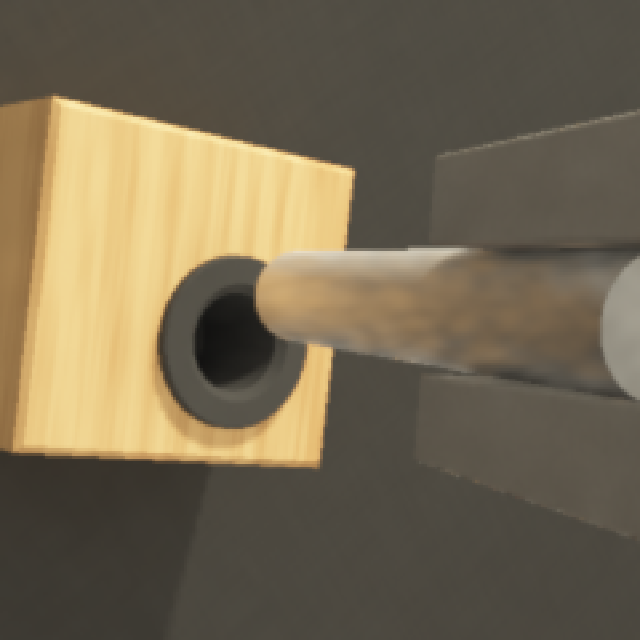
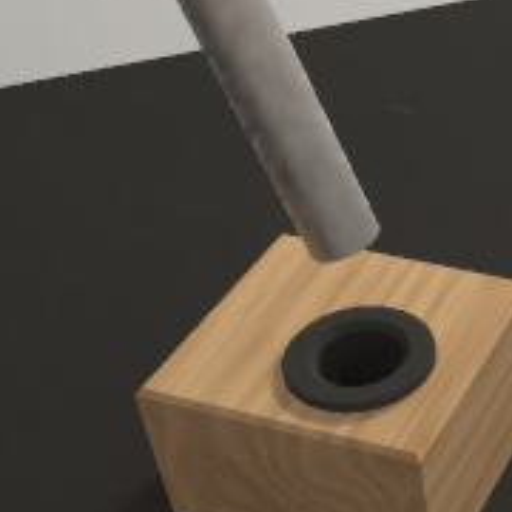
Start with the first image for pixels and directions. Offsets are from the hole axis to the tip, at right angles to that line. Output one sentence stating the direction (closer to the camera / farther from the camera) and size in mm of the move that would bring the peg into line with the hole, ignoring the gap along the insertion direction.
Move it 3.5 mm farther from the camera.
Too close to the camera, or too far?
Too close.
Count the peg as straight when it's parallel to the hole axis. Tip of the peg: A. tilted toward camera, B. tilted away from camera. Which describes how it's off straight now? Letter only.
B
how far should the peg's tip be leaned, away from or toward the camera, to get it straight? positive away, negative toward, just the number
-16.2°
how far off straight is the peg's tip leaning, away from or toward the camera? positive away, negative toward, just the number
+16.2°
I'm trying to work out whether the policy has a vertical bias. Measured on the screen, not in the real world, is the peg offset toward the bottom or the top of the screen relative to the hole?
Top
